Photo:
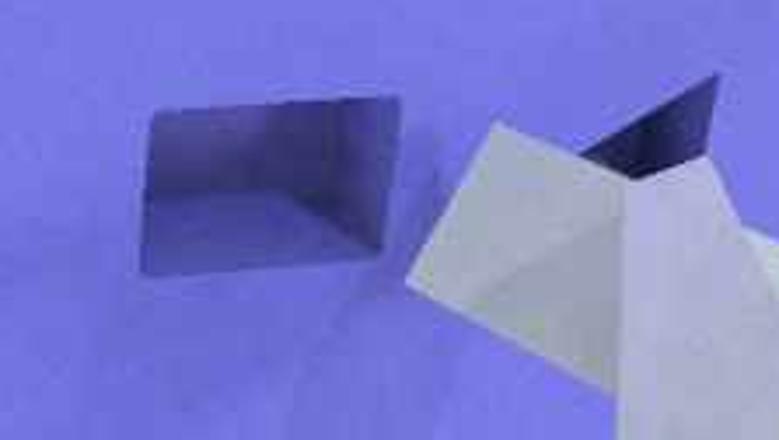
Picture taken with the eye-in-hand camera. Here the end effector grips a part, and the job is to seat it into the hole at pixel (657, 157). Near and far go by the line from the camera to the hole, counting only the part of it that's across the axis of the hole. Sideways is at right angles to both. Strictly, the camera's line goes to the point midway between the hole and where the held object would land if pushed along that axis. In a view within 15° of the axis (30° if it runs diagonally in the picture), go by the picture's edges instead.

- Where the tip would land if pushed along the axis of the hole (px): (452, 183)
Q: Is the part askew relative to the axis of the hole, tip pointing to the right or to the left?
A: Left
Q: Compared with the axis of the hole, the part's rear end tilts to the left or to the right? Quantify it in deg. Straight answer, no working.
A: Right, 14.5 deg
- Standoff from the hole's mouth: 5 mm
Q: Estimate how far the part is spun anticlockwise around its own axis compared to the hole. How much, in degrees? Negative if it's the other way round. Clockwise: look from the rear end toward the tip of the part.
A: 26.1
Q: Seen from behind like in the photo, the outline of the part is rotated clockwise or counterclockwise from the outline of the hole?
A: counterclockwise
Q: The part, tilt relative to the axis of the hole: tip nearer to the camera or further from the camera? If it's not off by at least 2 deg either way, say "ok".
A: Further
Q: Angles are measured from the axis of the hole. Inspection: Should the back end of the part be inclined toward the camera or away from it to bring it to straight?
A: The back end should be inclined 5.9° away from the camera.
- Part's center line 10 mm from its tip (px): (576, 269)
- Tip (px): (486, 226)
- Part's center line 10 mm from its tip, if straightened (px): (554, 311)
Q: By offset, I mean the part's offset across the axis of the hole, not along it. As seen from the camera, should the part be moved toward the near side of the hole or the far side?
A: far
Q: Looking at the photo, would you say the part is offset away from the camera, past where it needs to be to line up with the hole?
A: No
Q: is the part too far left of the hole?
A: yes
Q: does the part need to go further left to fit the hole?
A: no
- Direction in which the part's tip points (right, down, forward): [-0.51, -0.34, 0.79]
